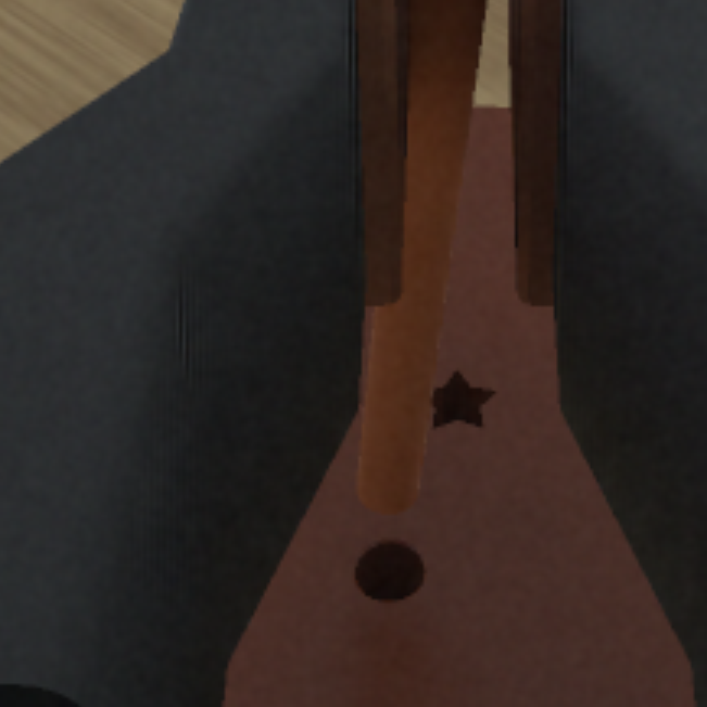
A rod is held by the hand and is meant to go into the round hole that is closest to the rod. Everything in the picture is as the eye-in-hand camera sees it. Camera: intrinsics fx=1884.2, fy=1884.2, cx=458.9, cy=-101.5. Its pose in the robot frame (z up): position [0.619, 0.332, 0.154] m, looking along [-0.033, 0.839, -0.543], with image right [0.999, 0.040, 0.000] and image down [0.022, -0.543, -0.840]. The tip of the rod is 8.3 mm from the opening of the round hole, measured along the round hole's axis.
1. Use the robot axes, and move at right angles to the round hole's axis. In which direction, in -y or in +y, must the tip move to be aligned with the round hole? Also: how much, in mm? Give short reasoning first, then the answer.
Move right ≈ 0.0 mm, along [1.00, 0.10, 0.00]
Move away from the camera ≈ -0.5 mm, along [-0.10, 1.00, 0.00]
y: 0.0 × 0.1 + -0.5 × 1.0 = -0.5 mm
Answer: -y, 0.5 mm
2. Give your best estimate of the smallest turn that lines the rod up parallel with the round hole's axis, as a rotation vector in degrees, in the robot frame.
[-6, -6, 0]
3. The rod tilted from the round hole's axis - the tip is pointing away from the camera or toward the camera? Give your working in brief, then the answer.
Tip at (387, 486)
30 mm back along its center line: (422, 196)
If it were straight, that would be at (377, 157)
The difference has a component of 37.1 px toward the camera
At about 11.06 px/mm, that's 37.1 / 11.06 = 3.4 mm
Its tail end leans asin(3.4 / 30) = 7° that way, so its tip points away from the camera
Answer: Away
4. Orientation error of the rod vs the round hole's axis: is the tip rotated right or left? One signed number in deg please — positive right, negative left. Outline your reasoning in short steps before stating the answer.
Tip at (387, 486)
30 mm back along its center line: (422, 196)
If it were straight, that would be at (377, 157)
The difference has a component of 43.5 px right
At about 16.6 px/mm, that's 43.5 / 16.6 = 2.6 mm
Its tail end leans asin(2.6 / 30) = 5° that way, so its tip points left
Answer: -5
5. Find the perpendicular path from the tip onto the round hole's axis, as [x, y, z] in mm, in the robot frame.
[0.0, -0.5, 0.0]
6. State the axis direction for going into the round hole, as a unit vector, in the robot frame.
[0.00, 0.00, -1.00]
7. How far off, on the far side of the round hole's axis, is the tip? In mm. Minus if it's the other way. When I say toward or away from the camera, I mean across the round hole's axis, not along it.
0.5
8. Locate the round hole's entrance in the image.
(389, 570)
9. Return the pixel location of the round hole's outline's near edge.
(390, 599)
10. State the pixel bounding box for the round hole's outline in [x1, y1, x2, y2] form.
[355, 541, 424, 599]
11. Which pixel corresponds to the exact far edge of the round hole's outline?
(388, 541)
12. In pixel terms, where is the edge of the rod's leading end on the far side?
(387, 459)
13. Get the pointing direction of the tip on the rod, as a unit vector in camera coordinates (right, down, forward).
[-0.09, 0.77, 0.63]
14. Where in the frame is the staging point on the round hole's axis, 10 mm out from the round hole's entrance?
(386, 476)
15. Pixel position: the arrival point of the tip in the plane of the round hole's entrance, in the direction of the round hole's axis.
(390, 564)
